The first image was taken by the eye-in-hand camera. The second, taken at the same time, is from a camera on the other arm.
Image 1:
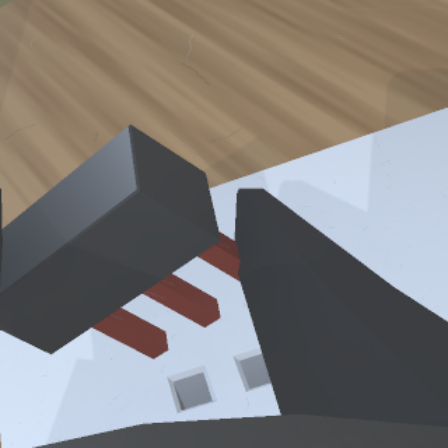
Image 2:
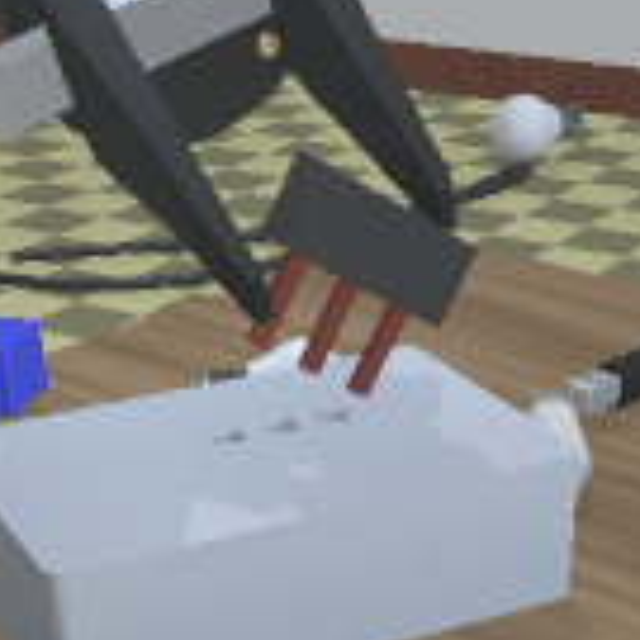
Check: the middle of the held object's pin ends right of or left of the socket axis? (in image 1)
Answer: Left
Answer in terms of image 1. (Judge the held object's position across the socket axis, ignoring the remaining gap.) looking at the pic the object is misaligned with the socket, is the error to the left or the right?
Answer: to the left
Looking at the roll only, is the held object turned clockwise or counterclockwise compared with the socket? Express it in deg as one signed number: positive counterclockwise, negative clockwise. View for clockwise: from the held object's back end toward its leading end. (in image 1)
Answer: -8
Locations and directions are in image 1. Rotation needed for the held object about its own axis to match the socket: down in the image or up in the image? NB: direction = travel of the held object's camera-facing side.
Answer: Up
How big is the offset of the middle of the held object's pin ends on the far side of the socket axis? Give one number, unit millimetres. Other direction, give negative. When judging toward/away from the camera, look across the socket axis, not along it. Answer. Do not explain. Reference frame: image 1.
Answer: 4.1
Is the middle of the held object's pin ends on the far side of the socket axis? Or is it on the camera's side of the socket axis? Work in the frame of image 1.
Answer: Far side
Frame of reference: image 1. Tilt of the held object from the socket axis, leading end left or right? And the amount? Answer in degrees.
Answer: Right, 30°
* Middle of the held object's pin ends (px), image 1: (210,313)
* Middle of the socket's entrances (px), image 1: (259,367)
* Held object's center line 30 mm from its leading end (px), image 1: (75,237)
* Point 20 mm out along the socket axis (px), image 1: (234,296)
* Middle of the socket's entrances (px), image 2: (280,425)
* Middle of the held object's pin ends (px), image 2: (307,369)
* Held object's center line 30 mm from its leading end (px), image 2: (377,226)
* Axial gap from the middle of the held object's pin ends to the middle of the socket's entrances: 12.1 mm
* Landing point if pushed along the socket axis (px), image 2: (308,428)
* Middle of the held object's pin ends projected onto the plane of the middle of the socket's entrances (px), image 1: (226,354)
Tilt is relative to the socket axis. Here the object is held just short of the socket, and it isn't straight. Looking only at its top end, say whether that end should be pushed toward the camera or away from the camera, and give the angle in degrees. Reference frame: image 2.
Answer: Toward the camera, 12°
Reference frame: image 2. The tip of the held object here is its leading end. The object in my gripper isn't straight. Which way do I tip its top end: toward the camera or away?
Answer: Toward the camera.
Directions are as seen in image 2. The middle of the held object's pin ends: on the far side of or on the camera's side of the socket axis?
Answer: Camera's side
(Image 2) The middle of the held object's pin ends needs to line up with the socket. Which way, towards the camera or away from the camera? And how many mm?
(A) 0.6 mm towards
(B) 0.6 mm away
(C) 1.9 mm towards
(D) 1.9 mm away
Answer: D
